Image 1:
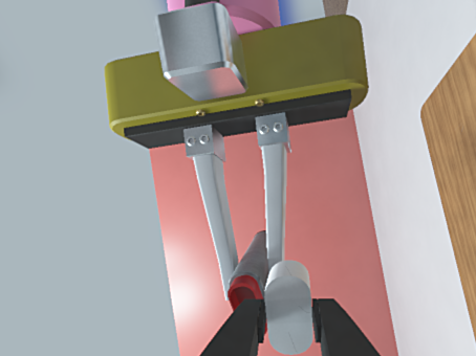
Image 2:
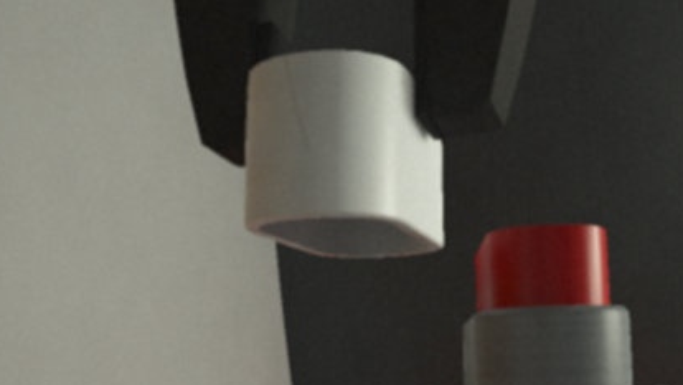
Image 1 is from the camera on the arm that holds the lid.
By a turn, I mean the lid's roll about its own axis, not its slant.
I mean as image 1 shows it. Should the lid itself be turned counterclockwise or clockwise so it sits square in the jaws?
Clockwise
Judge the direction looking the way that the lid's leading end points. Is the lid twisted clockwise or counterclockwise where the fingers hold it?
Counterclockwise
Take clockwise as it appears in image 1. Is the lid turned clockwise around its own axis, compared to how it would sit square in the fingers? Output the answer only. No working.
No
